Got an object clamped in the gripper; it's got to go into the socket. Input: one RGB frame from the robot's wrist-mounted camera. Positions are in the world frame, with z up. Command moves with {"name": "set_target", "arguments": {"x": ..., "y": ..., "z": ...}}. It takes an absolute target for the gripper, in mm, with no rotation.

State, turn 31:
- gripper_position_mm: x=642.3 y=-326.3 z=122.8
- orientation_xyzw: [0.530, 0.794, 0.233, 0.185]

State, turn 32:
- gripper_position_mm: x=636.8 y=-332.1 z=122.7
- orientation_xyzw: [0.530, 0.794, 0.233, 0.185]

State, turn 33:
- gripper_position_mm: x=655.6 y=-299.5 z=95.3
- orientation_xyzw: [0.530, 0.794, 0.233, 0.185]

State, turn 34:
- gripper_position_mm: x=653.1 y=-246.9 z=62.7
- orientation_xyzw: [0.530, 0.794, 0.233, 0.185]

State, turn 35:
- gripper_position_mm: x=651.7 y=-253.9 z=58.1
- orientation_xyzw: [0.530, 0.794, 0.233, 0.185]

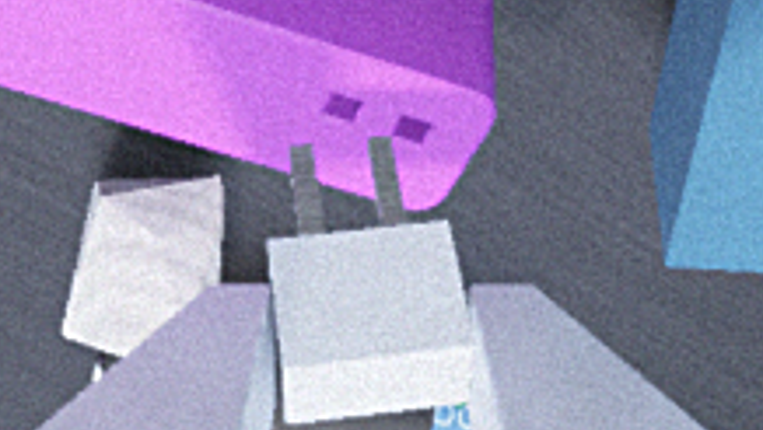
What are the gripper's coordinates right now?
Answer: x=651.7 y=-253.9 z=58.1
